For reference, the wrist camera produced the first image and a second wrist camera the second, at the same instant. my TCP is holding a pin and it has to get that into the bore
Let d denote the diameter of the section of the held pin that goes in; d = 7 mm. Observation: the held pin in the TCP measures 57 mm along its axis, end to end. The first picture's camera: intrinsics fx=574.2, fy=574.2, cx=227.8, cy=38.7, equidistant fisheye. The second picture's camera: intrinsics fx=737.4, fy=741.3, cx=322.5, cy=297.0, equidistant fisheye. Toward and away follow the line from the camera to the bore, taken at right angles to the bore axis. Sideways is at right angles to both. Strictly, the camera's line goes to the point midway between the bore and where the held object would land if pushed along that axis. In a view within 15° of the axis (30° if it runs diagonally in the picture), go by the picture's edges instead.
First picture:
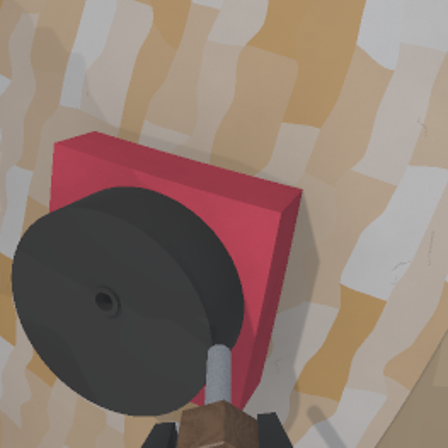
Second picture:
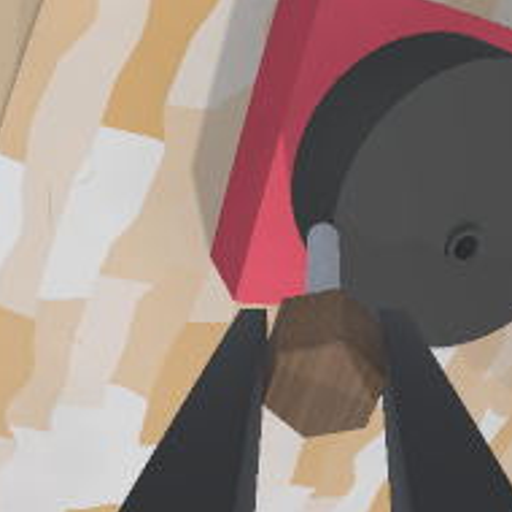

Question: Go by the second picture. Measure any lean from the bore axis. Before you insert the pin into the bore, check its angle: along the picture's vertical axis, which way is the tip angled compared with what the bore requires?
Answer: Up
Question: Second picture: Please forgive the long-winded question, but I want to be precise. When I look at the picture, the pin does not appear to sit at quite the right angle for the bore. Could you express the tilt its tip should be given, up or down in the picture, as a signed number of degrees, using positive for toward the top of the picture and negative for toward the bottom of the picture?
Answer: -15.3°
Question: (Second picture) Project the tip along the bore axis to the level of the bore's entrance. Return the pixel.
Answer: (317, 230)
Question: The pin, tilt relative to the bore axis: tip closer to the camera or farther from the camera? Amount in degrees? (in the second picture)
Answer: farther, 15.8 degrees
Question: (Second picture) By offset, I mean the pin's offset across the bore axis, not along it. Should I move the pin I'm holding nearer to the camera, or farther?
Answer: I should move it farther.
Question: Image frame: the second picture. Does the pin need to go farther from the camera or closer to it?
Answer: Farther from the camera, by 38 mm.
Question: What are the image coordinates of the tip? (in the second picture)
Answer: (323, 237)
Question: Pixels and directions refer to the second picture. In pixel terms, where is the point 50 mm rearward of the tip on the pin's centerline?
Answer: (323, 369)
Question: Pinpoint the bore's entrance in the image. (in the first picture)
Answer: (104, 301)
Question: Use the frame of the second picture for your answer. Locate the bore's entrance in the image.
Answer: (466, 247)
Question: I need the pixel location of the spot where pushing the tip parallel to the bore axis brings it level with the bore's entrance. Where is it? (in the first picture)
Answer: (223, 348)
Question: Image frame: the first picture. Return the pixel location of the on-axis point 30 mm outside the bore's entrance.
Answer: (50, 340)
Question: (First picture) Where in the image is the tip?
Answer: (219, 353)
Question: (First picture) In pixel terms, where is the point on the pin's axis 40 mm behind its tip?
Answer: (216, 432)
